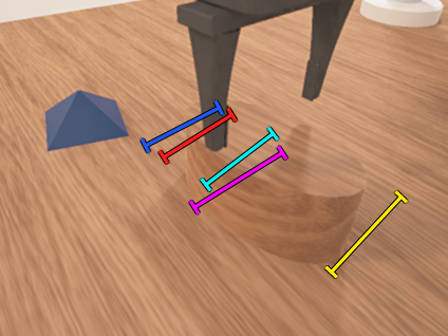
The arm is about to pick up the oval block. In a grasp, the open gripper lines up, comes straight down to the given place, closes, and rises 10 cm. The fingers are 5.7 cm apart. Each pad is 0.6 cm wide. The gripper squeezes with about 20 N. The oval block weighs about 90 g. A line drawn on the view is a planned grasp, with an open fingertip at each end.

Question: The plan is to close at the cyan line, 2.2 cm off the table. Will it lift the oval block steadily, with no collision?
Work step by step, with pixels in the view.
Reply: Open fingertips: (205, 184) and (273, 133)
Way in: clear.
The fingers overlap it by 1.8 cm from their tips.
Width at the pads: 4.9 cm
Once gripped, the pads press on it about 10° from head-on.
Weight: about 90 g
Center of mass: (261, 172), 1.4 cm horizontally from the middle of where it's gripped
The pads can hold that.
Answer: Yes.
